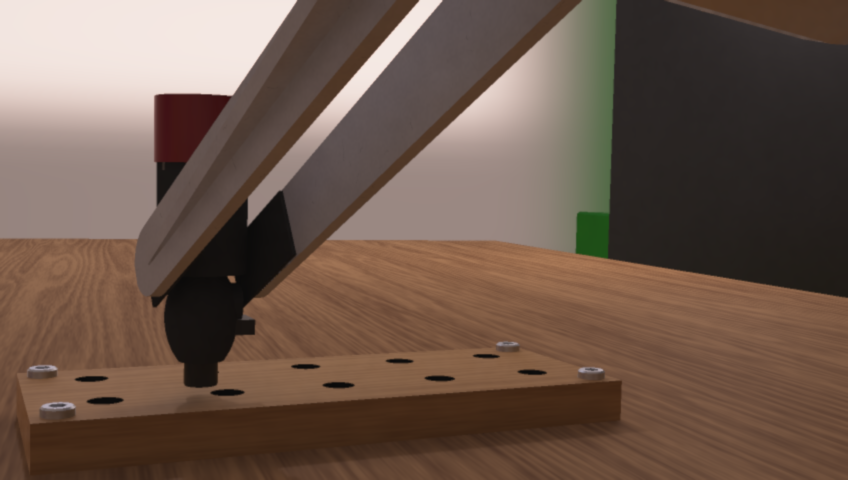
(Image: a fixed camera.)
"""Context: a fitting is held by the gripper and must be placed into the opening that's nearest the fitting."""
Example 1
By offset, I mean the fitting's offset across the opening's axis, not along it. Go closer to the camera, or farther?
Farther.

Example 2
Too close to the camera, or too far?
Too close.

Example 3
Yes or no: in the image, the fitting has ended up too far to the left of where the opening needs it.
Yes
